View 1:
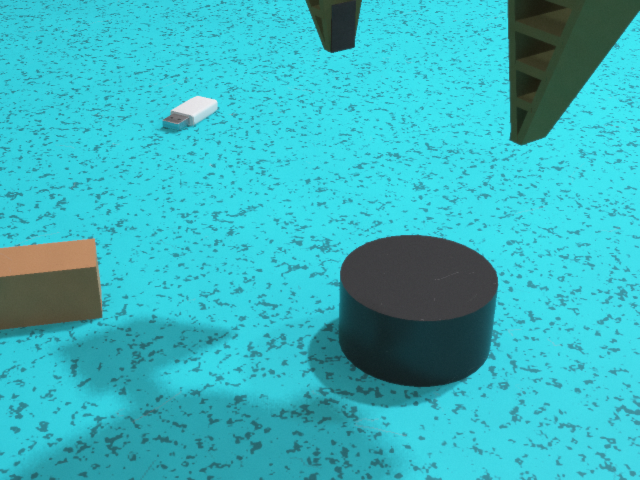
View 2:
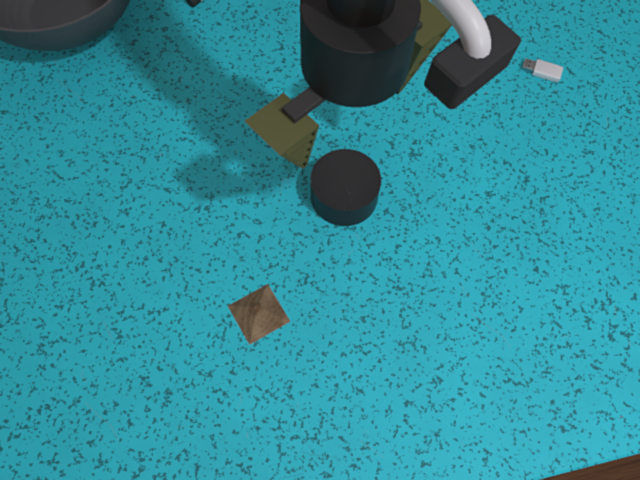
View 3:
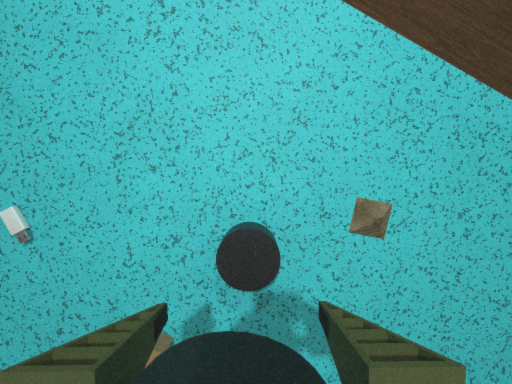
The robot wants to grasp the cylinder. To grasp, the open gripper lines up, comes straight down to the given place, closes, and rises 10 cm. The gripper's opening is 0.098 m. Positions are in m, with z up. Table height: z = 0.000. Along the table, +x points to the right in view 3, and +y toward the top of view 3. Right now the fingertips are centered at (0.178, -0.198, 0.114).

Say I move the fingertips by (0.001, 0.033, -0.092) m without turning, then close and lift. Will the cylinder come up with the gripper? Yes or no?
No

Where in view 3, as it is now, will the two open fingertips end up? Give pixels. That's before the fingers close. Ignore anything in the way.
(201, 229) and (296, 228)

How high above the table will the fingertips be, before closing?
0.022 m

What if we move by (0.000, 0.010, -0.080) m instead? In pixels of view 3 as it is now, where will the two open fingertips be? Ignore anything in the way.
(197, 255) and (297, 253)

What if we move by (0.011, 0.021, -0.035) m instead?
(196, 261) and (321, 259)

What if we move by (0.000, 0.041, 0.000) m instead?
(165, 249) and (319, 247)

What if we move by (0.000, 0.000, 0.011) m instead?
(160, 322) and (323, 320)
